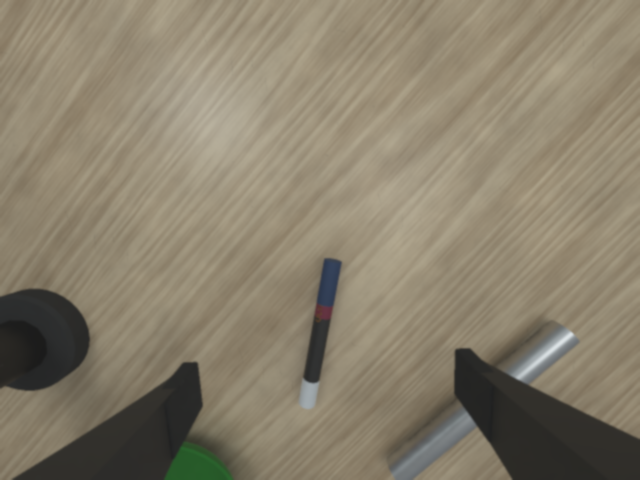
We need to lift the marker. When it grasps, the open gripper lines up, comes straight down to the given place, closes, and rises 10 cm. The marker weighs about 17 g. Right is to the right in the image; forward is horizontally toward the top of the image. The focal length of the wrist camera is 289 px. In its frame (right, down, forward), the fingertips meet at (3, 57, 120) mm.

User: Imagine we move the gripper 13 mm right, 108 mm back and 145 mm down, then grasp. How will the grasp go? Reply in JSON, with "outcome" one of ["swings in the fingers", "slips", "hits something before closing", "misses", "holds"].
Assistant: {"outcome": "holds"}

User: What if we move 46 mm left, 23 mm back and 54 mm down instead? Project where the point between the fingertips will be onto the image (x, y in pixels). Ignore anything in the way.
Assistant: (248, 358)

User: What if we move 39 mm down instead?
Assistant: (324, 334)

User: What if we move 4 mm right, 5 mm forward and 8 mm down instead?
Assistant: (335, 356)

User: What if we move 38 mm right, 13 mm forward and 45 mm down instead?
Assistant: (391, 307)
